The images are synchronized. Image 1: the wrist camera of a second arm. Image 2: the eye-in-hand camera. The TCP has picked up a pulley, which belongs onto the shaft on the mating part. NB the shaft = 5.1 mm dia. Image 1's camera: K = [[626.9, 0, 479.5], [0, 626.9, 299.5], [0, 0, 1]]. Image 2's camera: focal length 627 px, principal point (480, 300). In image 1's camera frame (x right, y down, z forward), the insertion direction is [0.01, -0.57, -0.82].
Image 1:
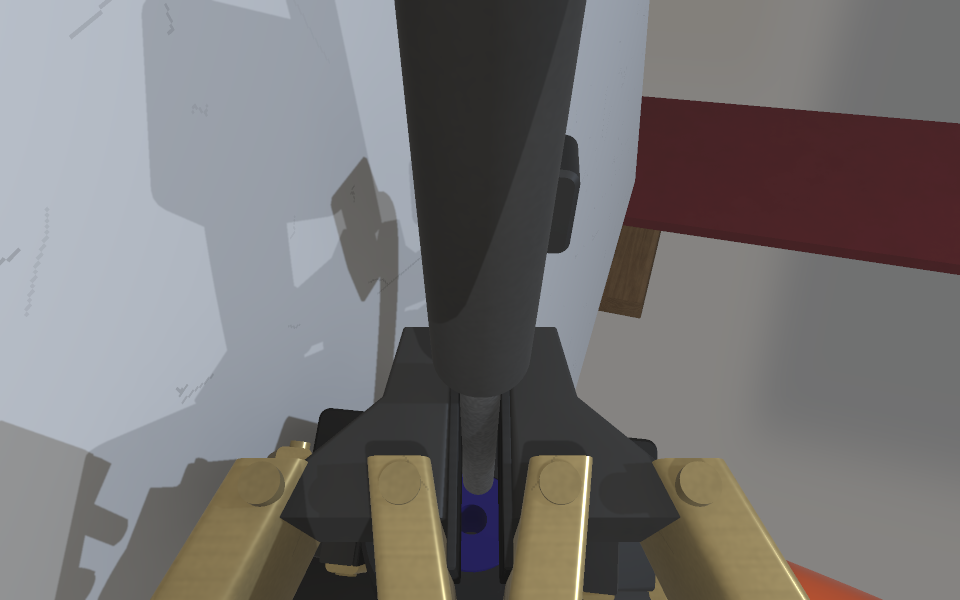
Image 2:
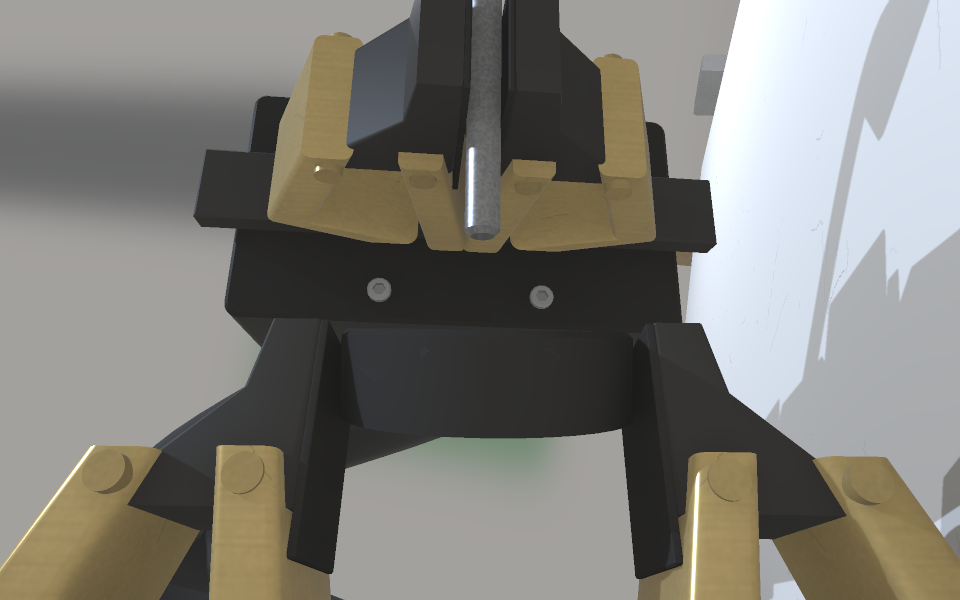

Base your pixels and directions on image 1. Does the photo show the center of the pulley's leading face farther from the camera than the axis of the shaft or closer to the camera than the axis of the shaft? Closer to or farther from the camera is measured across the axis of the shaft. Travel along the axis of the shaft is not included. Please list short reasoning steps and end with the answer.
Image 1: leading end at (471, 519), shaft at (478, 481)
Image 2: leading end at (486, 330), shaft at (482, 236)
Let g be the gap along the axis, d the offset away from image 1's camera, and s the offset to the right in image 1
s ≈ -1.1 mm
In image 1 it looks 6.7 mm out along the axis: 0.32 g - 0.95 d - 0.01 s = 6.7
In image 2 it looks 13.3 mm out along the axis: 0.95 g - 0.31 d - 0.03 s = 13.3
Solving: g = 13.1 mm, d = -2.6 mm
=> Closer
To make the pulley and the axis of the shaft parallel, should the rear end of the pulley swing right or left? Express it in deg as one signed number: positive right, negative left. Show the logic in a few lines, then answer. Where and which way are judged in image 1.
Leading end at (471, 519)
10 mm back along its center line: (470, 542)
If it were straight, that would be at (471, 533)
The difference has a component of 0.7 px left
At about 5.12 px/mm, that's 0.7 / 5.12 = 0.1 mm
Its rear end leans asin(0.1 / 10) = 1° that way, so its leading end points right
=> 1
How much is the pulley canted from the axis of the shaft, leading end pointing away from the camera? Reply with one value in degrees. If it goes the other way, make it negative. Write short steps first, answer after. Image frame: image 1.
Leading end at (471, 519)
10 mm back along its center line: (470, 542)
If it were straight, that would be at (471, 533)
The difference has a component of 8.8 px closer to the camera
At about 5.31 px/mm, that's 8.8 / 5.31 = 1.7 mm
Its rear end leans asin(1.7 / 10) = 10° that way, so its leading end points farther from the camera
=> 10
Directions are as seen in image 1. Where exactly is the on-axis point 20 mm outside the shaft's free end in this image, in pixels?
(477, 515)
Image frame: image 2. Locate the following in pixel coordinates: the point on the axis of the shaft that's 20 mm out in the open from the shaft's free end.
(480, 377)
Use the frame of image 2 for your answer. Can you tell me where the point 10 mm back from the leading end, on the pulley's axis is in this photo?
(485, 401)
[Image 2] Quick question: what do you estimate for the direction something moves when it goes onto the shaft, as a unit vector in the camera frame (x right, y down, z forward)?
[0.01, -0.98, 0.22]
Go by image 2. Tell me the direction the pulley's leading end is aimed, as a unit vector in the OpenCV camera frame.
[0.01, -1.00, 0.05]
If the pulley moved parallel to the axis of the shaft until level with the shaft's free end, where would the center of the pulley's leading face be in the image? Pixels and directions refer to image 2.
(487, 242)
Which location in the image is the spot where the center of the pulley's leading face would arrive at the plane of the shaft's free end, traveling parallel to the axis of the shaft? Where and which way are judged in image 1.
(471, 497)
